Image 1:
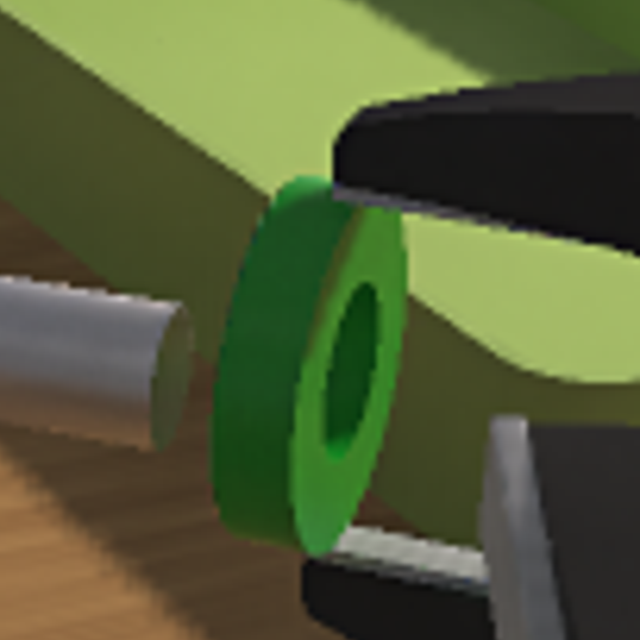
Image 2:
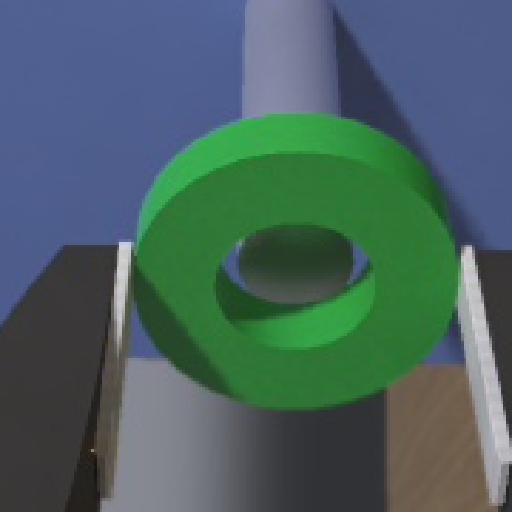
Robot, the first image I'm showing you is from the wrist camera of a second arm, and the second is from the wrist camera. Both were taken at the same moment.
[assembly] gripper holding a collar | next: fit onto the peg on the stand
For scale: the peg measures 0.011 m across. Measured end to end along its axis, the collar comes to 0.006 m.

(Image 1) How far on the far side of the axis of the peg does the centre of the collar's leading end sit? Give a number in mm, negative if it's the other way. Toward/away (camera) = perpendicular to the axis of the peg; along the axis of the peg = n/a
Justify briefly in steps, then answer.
Image 1: leading end at (271, 356), peg at (171, 378)
Image 2: leading end at (293, 243), peg at (295, 262)
Let g be the gap along the axis, d the offset away from image 1's camera, and s the offset downward in image 1
s ≈ -2.9 mm
In image 1 it looks 7.1 mm out along the axis: 0.97 g + 0.26 d = 7.1
In image 2 it looks -1.7 mm out along the axis: 0.57 g - 0.73 d + 0.36 s = -1.7
Solving: g = 5.9 mm, d = 5.5 mm
Answer: 5.5
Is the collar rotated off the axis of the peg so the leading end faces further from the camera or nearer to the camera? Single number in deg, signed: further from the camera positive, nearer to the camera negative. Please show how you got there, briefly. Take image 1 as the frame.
If it were straight, the collar would be seen about 77° from end-on
It's seen about 74° from end-on
Its rear end leans 77 - 74 = 3° nearer to the camera, so its leading end points further from the camera
Answer: 3
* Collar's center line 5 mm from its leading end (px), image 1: (334, 368)
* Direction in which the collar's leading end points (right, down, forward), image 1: [-0.92, -0.17, 0.35]
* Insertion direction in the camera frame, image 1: [-0.94, -0.15, 0.32]
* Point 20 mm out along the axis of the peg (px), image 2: (299, 400)
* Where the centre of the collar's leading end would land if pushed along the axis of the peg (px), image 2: (292, 207)
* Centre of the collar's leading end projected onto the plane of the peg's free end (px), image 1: (196, 343)
